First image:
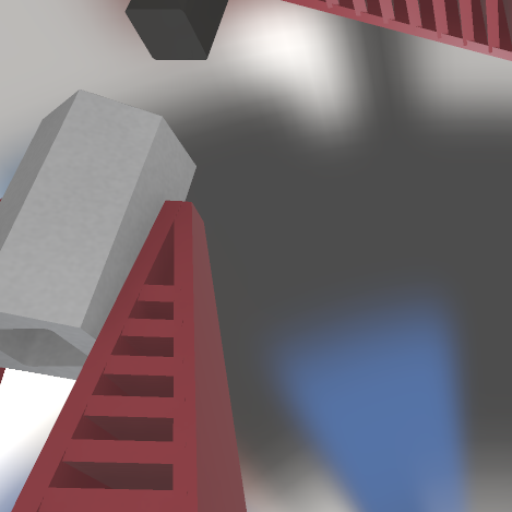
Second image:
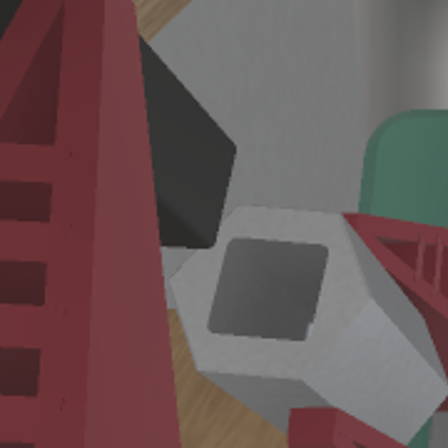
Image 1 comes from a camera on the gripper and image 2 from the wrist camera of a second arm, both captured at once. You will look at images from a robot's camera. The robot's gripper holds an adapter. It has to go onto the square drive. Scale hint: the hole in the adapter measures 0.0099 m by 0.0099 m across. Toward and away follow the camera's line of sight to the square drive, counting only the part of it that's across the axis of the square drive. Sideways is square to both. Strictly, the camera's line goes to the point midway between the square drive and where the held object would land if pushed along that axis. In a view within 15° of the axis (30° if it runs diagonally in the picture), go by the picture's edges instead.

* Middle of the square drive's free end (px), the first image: (167, 35)
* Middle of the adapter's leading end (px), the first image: (123, 142)
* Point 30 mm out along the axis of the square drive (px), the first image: (110, 173)
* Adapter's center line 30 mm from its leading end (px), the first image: (49, 319)
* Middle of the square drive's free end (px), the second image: (167, 191)
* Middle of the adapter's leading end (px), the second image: (268, 288)
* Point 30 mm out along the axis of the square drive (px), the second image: (289, 308)
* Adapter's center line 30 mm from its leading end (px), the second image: (357, 373)
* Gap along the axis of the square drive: 24 mm
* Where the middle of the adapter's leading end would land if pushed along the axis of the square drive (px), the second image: (168, 192)
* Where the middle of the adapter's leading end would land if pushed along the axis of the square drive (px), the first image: (168, 35)
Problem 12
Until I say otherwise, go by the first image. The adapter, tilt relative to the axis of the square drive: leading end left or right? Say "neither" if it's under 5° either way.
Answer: neither
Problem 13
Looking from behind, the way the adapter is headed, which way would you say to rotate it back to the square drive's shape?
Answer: Clockwise.
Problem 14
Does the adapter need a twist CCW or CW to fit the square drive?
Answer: It needs a 2° twist CW.
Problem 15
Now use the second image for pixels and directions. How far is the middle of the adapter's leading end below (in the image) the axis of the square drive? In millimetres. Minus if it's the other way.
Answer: 0
